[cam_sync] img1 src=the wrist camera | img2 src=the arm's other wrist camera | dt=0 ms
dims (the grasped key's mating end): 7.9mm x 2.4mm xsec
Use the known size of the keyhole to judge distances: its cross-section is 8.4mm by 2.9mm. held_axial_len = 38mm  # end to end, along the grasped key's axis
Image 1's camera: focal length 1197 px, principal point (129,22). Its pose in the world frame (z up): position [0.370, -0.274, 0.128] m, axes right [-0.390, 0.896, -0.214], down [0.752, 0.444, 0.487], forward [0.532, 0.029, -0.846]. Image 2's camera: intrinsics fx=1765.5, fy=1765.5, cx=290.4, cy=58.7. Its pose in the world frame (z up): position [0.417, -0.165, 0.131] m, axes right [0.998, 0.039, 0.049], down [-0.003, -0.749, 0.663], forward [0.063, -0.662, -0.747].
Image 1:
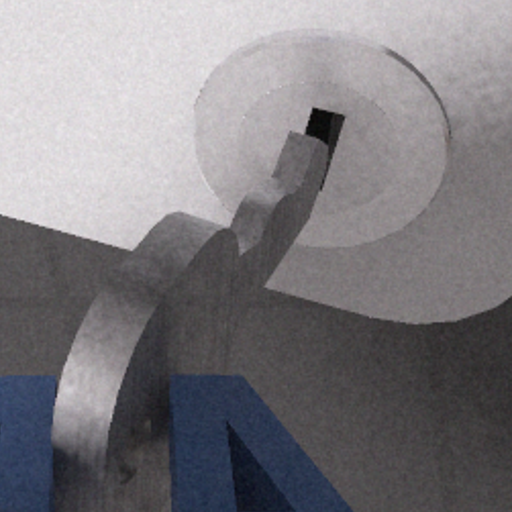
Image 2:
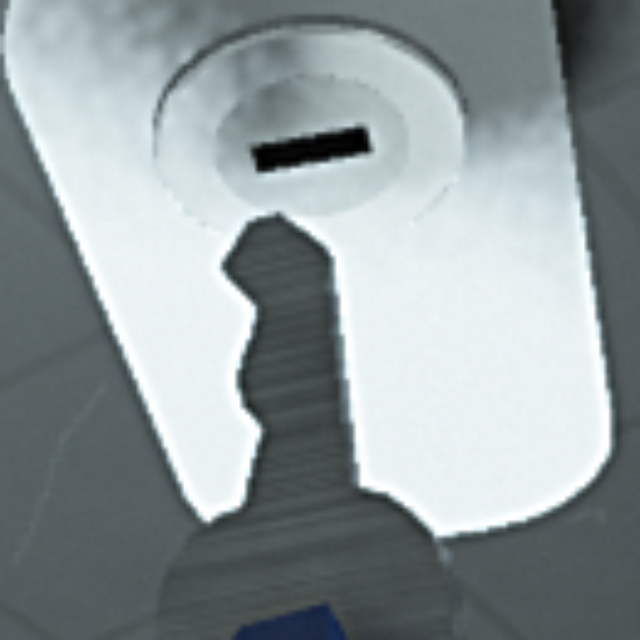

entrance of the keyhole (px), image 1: (317,149)
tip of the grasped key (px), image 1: (313,155)
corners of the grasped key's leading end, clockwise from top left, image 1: (300,138), (328,146), (325,171), (297,163)
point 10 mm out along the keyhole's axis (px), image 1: (306,222)
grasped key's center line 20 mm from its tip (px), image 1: (211,297)
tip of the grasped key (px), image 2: (269,223)
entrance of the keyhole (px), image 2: (311,149)
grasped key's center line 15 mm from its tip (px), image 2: (289,432)
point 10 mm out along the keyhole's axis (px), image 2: (320,255)
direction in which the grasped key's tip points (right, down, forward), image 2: [-0.09, -0.84, 0.54]
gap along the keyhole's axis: 5.6 mm
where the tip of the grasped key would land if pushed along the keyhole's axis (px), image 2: (266,164)
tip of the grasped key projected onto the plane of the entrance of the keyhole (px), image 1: (318,116)

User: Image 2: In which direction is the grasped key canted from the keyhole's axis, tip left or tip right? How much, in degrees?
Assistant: 1.8° left

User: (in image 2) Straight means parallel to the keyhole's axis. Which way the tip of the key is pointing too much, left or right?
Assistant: It points too much to the left.

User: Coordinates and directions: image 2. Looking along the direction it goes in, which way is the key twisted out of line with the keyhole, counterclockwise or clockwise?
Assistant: It's twisted 8.9° counterclockwise out of line.

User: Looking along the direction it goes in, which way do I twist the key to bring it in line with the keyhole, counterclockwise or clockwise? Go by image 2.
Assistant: Twist it 8.9° clockwise.

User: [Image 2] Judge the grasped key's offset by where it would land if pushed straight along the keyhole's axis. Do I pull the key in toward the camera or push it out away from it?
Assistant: Pull it in toward the camera, 1.2 mm.

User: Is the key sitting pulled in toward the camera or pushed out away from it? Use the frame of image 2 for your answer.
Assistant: Pushed out away from the camera, 1.2 mm.

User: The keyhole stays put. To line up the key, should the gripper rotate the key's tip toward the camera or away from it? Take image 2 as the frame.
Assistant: Rotate the tip 15.6° away from the camera.

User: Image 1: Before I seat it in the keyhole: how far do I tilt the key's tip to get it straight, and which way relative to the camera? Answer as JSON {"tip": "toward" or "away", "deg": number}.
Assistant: {"tip": "toward", "deg": 2.8}

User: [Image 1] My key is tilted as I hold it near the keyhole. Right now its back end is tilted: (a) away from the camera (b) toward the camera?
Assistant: b

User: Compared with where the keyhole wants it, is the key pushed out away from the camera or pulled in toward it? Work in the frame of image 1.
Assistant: Pulled in

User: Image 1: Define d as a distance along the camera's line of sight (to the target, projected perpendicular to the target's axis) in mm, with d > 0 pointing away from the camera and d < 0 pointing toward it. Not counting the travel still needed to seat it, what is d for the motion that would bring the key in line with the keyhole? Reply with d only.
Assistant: 3.4
